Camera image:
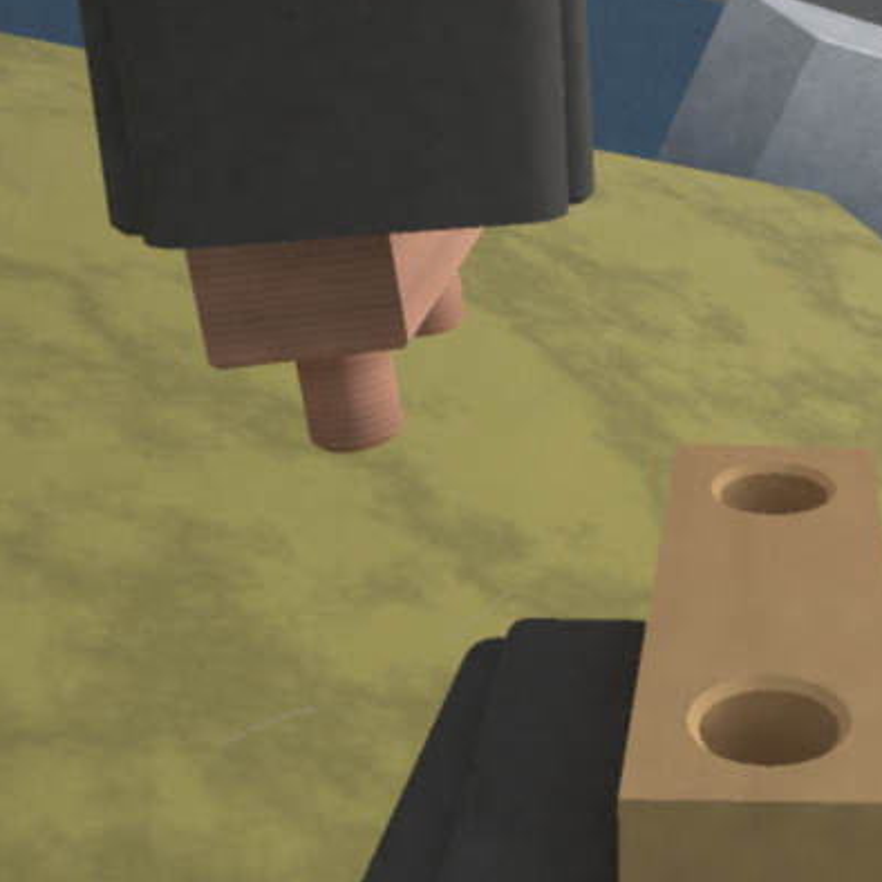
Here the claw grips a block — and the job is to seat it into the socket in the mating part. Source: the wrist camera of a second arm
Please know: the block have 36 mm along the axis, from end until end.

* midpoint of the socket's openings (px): (772, 587)
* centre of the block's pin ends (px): (398, 378)
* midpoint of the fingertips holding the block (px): (352, 110)
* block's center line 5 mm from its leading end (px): (384, 302)
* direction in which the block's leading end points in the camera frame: [0.10, 0.96, 0.26]
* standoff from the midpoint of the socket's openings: 1.1 mm
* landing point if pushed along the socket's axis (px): (399, 395)
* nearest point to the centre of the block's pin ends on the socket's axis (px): (772, 566)
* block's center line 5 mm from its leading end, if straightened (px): (394, 303)
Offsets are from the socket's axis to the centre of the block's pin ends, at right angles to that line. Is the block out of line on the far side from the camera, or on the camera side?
On the far side from the camera, 27.4 mm.
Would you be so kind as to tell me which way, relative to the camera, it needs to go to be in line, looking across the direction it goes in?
Toward the camera
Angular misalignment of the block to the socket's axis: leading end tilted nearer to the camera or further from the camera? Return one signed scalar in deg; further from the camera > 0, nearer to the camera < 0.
-4
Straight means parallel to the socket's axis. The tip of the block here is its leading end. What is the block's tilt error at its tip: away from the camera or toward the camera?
The tip is off by 4° toward the camera.
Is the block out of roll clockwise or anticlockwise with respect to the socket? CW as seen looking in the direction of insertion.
anticlockwise
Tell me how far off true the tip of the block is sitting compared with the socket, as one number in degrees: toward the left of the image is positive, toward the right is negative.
-7°
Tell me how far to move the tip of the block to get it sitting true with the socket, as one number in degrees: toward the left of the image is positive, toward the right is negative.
7°
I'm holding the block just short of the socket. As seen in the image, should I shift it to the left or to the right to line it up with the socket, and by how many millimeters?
To the right, 20.1 mm
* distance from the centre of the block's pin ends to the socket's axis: 34.0 mm
